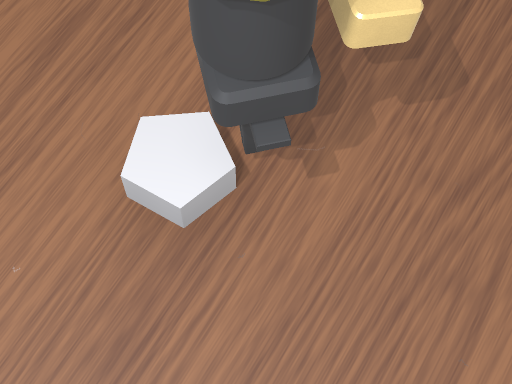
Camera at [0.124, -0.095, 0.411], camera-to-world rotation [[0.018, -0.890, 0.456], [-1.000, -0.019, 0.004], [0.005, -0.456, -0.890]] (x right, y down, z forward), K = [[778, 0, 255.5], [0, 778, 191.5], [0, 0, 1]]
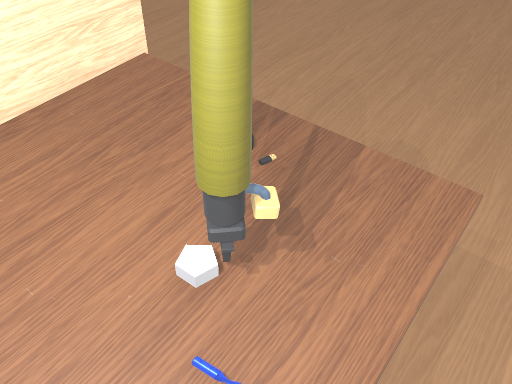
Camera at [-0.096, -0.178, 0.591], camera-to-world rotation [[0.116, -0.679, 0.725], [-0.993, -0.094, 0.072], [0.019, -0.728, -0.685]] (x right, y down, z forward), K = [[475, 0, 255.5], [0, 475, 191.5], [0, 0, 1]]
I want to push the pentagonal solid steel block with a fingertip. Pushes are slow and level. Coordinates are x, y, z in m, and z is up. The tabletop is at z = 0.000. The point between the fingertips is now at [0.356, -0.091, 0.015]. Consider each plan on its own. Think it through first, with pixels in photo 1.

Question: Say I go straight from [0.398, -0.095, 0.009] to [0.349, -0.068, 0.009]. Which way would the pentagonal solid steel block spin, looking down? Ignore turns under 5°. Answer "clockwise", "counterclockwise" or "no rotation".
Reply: Center of mass: [179, 166]
Path: [261, 94] to [212, 162]
Looking along the push, its line passes 0.014 m left of the center of mass.
Pushing on the left turns it clockwise.
Answer: clockwise

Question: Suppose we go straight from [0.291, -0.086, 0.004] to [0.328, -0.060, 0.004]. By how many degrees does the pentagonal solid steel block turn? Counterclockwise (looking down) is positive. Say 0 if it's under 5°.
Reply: Center of mass: [179, 166]
Path: [241, 256] to [198, 197]
Looking along the push, its line passes 0.001 m right of the center of mass.
That leaves almost no lever to turn it.
Answer: 0

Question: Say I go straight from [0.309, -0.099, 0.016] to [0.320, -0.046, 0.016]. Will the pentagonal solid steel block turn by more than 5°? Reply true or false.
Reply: Center of mass: [179, 166]
Path: [264, 220] to [171, 201]
Looking along the push, its line passes 0.024 m left of the center of mass.
Pushing on the left turns it clockwise.
Answer: true

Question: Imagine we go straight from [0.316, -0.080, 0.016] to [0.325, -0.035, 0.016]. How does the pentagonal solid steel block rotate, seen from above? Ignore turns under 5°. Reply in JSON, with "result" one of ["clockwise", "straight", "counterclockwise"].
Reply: Center of mass: [179, 166]
Path: [232, 208] to [153, 192]
Looking along the push, its line passes 0.021 m left of the center of mass.
Pushing on the left turns it clockwise.
Answer: {"result": "clockwise"}

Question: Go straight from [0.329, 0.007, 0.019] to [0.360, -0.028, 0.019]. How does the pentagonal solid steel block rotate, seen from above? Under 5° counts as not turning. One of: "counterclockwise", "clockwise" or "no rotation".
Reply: Center of mass: [179, 166]
Path: [78, 182] to [145, 137]
Looking along the push, its line passes 0.025 m left of the center of mass.
Pushing on the left turns it clockwise.
Answer: clockwise

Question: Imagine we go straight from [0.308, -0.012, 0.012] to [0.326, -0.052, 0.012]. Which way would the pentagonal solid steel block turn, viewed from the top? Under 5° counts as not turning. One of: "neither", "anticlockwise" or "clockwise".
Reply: Center of mass: [179, 166]
Path: [111, 221] to [183, 194]
Looking along the push, its line passes 0.018 m right of the center of mass.
Pushing on the right turns it counterclockwise.
Answer: anticlockwise

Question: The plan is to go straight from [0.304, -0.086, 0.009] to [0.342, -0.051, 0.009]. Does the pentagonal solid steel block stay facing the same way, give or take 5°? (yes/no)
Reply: Center of mass: [179, 166]
Path: [241, 232] to [183, 172]
Looking along the push, its line passes 0.001 m right of the center of mass.
That leaves almost no lever to turn it.
Answer: yes

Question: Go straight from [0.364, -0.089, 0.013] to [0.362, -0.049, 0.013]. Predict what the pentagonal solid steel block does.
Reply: Center of mass: [179, 166]
Path: [249, 137] to [181, 139]
Looking along the push, its line passes 0.018 m right of the center of mass.
Pushing on the right turns it counterclockwise.
Answer: It slides, and turns counterclockwise by about 25° (seen from above).
